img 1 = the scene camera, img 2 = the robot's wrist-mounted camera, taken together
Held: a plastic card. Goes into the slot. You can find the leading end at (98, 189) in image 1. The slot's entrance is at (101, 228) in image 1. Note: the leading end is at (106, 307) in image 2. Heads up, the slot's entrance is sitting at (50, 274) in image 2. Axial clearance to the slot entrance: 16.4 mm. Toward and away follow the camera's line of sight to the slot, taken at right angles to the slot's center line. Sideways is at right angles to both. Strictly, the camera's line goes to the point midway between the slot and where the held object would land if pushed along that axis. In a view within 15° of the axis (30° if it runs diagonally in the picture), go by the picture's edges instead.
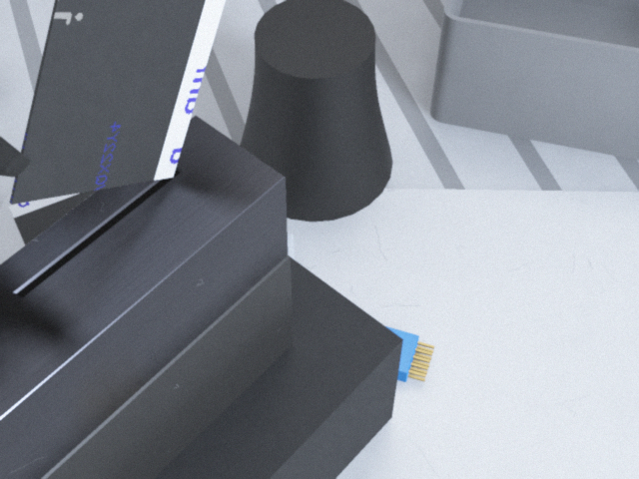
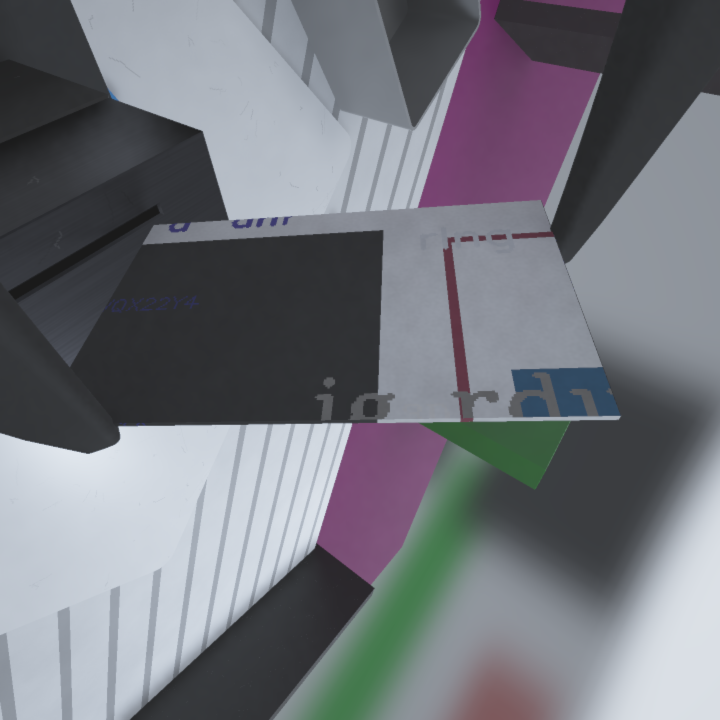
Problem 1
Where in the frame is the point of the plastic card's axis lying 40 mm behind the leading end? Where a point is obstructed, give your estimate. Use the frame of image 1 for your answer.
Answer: (137, 39)

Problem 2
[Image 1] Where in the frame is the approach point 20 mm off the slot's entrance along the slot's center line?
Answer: (88, 180)

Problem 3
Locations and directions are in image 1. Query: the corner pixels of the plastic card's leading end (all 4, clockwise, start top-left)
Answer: (14, 202), (167, 176), (169, 178), (16, 204)

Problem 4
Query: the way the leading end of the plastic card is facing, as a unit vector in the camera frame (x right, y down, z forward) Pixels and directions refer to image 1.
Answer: [-0.32, 0.86, 0.40]

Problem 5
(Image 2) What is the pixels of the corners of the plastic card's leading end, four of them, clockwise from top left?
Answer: (151, 228), (152, 232), (42, 420), (39, 416)

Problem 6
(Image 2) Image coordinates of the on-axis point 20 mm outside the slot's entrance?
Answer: (108, 313)

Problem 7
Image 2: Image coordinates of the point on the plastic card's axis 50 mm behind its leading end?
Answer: (364, 295)

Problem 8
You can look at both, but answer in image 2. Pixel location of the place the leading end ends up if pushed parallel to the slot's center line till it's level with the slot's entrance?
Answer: (60, 276)

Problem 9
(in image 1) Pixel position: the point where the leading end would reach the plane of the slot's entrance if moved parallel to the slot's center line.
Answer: (108, 228)

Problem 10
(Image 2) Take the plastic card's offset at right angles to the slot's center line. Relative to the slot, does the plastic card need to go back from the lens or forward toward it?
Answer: Forward toward the lens, 2 mm.

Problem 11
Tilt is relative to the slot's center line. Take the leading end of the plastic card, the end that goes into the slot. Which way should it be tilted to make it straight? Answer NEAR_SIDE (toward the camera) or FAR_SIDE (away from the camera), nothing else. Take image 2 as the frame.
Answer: FAR_SIDE

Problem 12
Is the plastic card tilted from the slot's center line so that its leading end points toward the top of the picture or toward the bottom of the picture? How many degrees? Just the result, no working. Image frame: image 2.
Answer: down, 33 degrees

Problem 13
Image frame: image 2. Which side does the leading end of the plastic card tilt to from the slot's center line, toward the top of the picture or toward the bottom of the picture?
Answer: down
